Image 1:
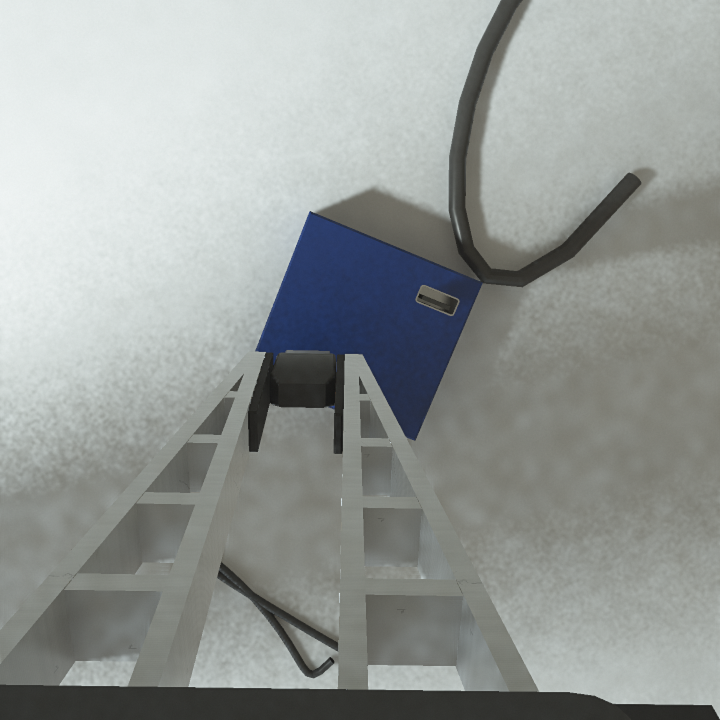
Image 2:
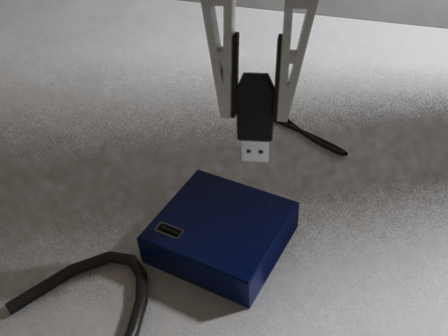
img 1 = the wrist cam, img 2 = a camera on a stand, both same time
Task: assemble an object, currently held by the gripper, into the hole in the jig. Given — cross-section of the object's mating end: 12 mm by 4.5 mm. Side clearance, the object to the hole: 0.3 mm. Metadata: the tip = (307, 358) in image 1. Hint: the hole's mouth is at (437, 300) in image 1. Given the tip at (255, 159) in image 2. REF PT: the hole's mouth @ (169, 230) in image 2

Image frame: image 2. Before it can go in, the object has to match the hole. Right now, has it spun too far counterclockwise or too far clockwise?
counterclockwise
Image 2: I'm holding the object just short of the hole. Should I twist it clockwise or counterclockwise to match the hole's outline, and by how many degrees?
Clockwise, 20.7 degrees.
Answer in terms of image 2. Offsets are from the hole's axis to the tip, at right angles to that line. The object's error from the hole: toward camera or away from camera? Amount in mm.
Away from camera, 4.9 mm.
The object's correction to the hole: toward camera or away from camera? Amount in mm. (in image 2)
Toward camera, 4.9 mm.
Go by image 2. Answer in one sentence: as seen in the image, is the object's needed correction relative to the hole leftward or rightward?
Its needed correction is leftward.
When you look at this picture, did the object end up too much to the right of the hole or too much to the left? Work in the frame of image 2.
right
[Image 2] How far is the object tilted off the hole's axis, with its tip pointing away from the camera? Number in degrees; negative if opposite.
-2.8
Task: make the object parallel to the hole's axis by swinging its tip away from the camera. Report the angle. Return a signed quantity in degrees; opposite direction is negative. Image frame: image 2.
2.8
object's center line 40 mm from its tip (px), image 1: (302, 394)
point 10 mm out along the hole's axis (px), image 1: (442, 302)
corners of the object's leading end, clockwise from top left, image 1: (285, 349), (329, 350), (329, 366), (285, 366)
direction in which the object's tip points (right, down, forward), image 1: [-0.04, -0.20, 0.98]
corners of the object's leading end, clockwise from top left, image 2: (242, 155), (269, 156), (268, 162), (241, 161)
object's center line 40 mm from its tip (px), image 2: (255, 77)
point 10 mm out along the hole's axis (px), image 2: (166, 215)
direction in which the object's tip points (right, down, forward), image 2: [0.04, 0.80, 0.60]
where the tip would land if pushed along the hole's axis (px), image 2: (255, 214)
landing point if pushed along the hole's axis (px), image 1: (310, 342)
